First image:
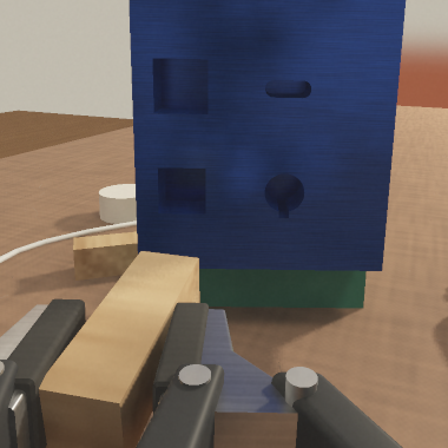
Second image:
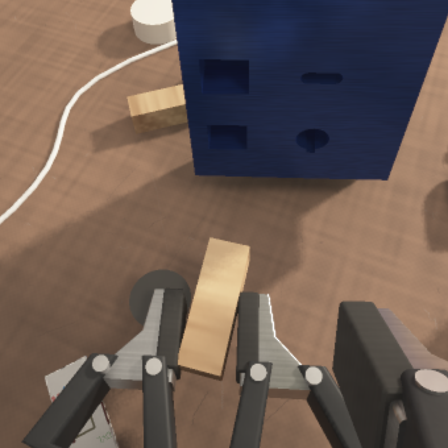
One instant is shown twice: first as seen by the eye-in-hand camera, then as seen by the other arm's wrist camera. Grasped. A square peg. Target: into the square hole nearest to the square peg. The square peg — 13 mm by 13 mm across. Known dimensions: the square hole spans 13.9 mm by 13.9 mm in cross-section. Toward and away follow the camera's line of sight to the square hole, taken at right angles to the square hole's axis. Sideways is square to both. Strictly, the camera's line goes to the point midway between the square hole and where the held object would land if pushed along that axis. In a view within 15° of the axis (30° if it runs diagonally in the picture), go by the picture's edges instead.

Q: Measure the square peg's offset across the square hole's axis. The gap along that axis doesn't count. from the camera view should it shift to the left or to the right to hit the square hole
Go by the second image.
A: to the left

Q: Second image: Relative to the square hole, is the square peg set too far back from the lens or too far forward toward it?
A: Too far back from the lens, 9 mm.

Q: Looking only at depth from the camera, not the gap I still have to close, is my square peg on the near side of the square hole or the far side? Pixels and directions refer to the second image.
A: It's on the far side.

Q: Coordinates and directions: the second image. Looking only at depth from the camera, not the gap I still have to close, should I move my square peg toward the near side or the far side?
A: Toward the near side.

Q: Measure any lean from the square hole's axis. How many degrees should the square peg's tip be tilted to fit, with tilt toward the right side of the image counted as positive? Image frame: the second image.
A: -11°

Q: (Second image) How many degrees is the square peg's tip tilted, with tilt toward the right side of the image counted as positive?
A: 11°

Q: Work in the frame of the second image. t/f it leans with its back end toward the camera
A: false
